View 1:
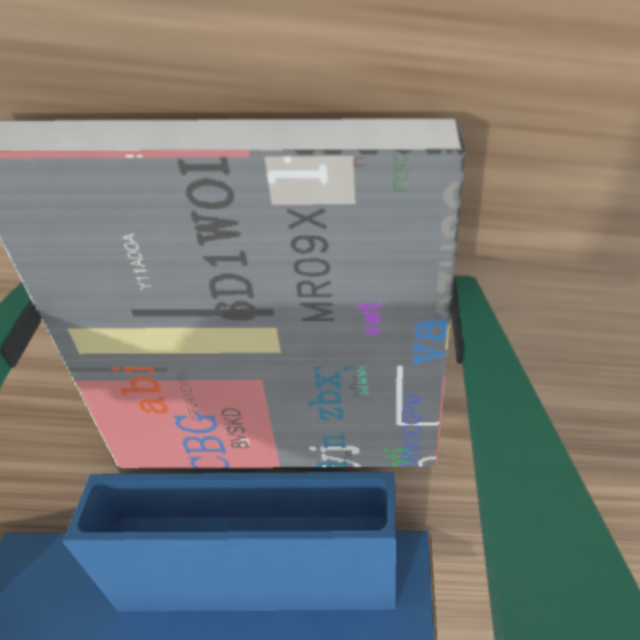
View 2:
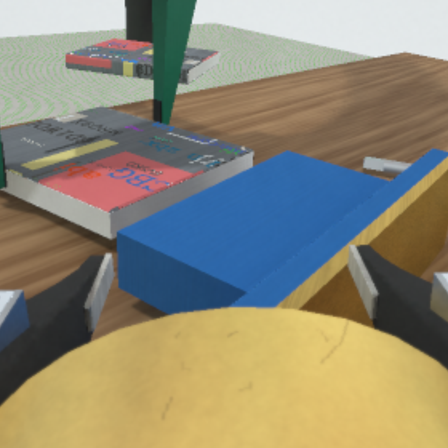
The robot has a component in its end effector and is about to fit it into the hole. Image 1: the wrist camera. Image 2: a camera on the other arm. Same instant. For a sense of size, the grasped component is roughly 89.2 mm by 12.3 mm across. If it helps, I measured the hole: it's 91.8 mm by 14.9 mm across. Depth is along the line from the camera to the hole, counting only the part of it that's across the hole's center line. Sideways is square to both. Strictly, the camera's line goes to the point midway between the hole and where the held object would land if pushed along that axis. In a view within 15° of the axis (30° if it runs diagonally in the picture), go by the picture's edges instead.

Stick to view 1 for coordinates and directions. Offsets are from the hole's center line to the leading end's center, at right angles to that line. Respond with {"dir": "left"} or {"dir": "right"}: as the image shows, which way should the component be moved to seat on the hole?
{"dir": "left"}

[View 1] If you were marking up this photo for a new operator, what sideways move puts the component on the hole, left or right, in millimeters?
Left, 16 mm

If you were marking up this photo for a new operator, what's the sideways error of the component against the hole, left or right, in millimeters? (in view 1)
Right, 16 mm
